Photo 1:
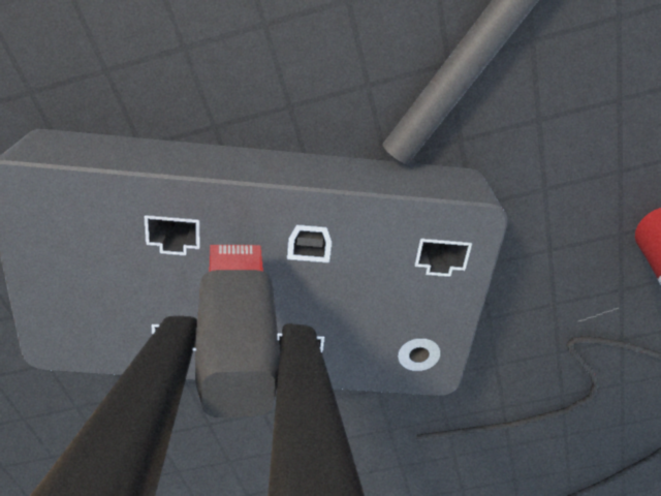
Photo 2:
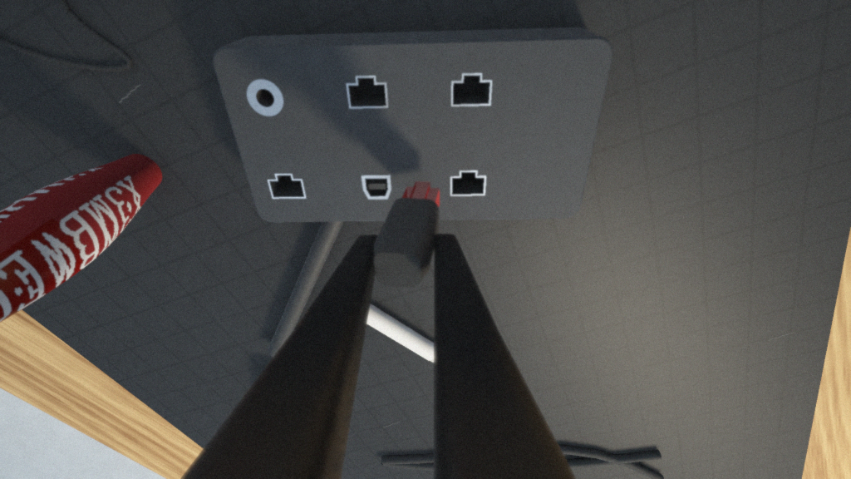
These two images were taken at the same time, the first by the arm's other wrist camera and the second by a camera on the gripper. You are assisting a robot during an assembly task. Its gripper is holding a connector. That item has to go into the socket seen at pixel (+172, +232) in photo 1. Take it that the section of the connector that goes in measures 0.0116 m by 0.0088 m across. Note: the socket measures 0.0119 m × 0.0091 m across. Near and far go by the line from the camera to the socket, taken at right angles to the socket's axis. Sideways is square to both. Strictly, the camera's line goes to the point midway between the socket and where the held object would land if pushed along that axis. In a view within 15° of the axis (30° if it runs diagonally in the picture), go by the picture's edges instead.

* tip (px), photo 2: (423, 195)
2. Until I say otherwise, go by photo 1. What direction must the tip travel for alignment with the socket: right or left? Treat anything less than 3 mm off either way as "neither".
left
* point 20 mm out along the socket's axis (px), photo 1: (152, 277)
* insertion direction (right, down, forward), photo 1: [-0.02, -0.52, 0.86]
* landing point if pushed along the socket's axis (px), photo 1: (239, 239)
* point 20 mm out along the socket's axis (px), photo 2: (472, 213)
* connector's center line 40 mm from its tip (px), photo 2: (400, 260)
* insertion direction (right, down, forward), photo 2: [0.02, -0.56, 0.83]
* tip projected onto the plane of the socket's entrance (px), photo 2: (423, 185)
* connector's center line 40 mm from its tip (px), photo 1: (238, 377)
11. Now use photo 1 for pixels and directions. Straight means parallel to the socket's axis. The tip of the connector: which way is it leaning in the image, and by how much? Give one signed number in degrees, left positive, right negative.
8°
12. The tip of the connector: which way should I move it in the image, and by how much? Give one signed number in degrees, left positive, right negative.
-8°
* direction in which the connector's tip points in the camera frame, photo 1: [-0.15, -0.54, 0.83]
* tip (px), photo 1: (235, 256)
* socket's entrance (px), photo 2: (468, 186)
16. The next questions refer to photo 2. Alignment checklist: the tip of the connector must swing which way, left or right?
left
